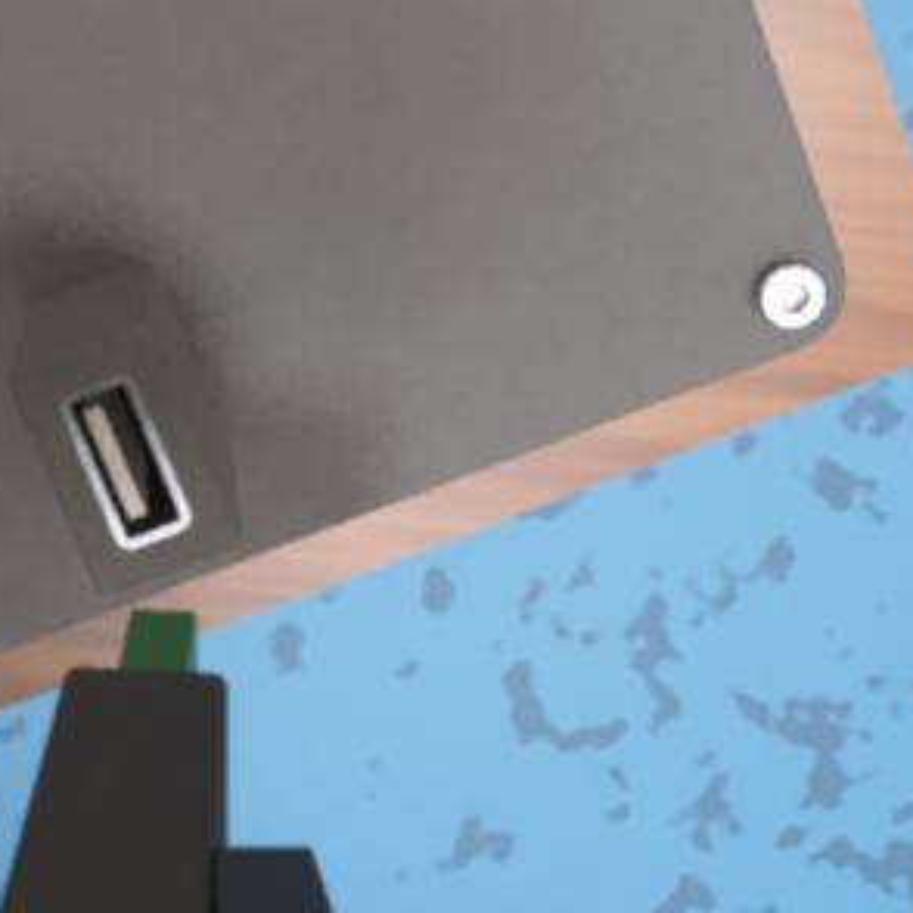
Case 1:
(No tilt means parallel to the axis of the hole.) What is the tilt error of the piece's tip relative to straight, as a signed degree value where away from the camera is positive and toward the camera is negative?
-2°
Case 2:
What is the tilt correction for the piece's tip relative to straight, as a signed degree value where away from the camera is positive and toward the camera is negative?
+2°
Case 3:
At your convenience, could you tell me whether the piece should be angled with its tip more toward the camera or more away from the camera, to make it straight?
Away
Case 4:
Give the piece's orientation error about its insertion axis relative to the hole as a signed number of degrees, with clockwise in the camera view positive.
22°
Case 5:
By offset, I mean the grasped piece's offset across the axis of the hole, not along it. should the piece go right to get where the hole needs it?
no
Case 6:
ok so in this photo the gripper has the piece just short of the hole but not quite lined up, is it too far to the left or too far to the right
too far to the right
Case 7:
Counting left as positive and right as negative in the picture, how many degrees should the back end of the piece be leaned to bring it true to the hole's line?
-5°
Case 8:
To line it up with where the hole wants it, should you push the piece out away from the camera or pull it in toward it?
Pull in
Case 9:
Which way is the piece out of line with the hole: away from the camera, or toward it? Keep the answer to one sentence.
It is out of line away from the camera.
